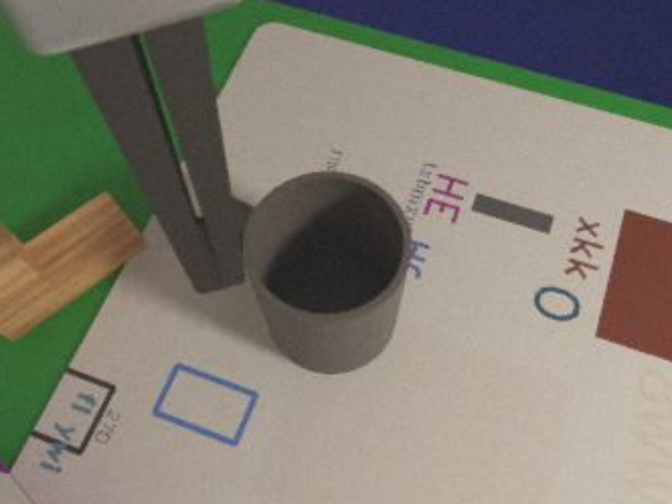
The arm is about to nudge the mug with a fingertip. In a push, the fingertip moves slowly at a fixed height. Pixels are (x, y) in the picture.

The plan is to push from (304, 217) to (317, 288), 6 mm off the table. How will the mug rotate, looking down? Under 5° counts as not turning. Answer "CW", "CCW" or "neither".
neither
